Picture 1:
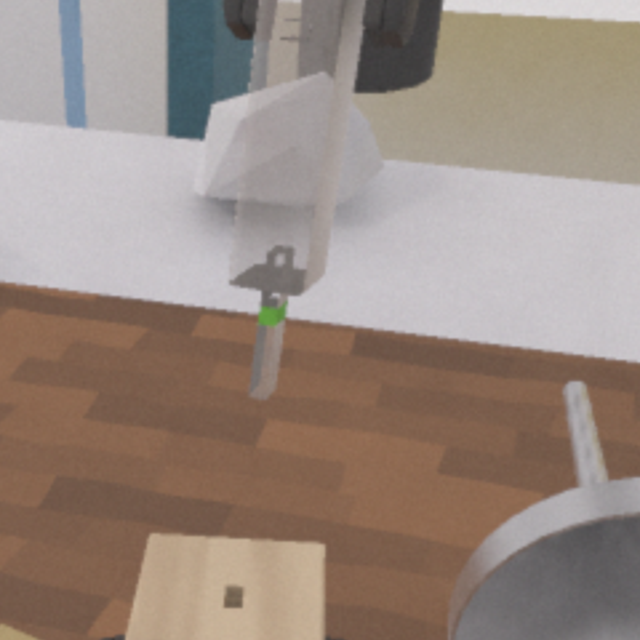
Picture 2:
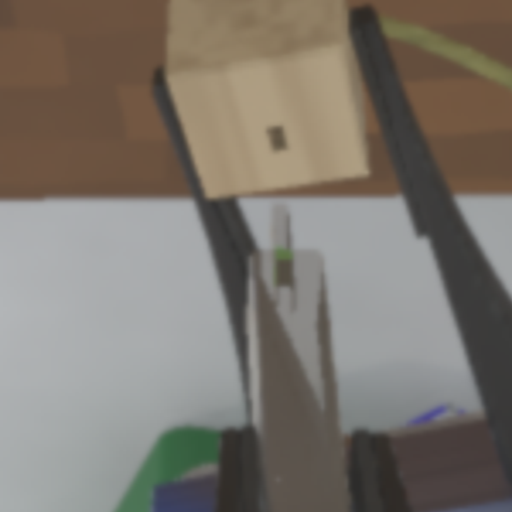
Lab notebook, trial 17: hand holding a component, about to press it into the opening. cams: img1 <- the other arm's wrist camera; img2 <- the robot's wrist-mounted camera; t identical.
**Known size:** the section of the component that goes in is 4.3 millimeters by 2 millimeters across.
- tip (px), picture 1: [262, 393]
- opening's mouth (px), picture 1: [233, 596]
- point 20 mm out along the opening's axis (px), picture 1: [241, 450]
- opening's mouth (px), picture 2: [277, 138]
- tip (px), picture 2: [278, 216]
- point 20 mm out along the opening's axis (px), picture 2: [278, 250]
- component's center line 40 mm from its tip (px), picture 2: [298, 469]
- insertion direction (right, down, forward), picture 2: [0.03, -0.83, 0.56]
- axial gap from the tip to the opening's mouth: 23 mm
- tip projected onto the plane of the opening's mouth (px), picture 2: [277, 87]
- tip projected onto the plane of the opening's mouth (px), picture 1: [252, 556]
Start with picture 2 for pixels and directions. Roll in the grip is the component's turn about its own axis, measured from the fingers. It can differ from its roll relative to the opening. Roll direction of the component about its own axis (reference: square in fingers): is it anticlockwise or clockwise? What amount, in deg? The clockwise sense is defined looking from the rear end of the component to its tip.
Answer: Hard to tell from this view: somewhere between 19.0° clockwise and 10.0° anticlockwise. A closer look or another angle would help.
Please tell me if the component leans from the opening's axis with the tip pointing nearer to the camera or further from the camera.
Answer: further
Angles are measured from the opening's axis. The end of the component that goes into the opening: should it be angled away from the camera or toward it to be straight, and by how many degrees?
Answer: Toward the camera, 7.5°
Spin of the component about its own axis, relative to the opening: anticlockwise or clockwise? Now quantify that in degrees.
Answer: Hard to tell from this view: probably between 24.0° clockwise and 5.0° anticlockwise. I'd look again from closer, or from another side.
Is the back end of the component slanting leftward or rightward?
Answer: It slants rightward.
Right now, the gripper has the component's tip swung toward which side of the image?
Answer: Left
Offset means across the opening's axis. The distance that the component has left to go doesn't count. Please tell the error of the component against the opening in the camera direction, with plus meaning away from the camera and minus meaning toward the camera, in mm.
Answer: -9 mm
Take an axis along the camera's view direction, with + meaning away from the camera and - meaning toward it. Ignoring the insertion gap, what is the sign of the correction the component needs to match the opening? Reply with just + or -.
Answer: +
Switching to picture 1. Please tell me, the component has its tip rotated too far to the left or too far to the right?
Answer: Too far to the left.
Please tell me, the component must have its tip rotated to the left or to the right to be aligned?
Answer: To the right.
